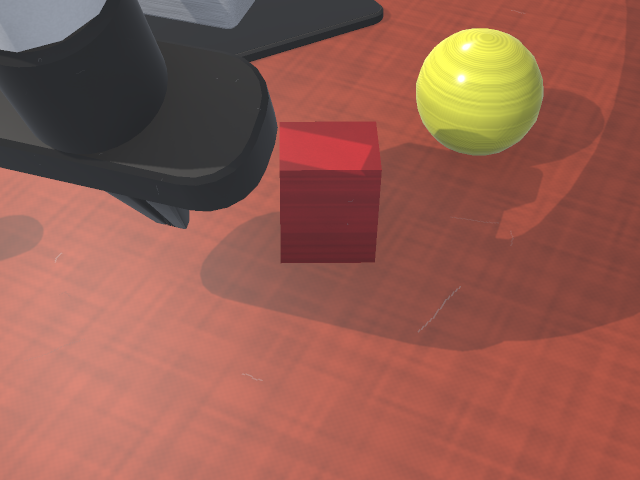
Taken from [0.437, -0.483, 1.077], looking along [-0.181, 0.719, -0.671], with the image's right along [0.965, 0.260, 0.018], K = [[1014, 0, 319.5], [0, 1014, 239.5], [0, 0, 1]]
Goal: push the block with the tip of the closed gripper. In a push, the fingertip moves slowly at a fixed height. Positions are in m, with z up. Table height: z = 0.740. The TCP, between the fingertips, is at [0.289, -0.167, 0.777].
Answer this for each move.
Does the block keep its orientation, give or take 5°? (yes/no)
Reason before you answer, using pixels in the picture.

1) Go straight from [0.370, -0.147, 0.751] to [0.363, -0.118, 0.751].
Center of mass: [327, 193]
Path: [355, 269] to [357, 226]
Looking along the push, its line passes 0.015 m right of the center of mass.
Pushing on the right turns it counterclockwise.
Answer: no
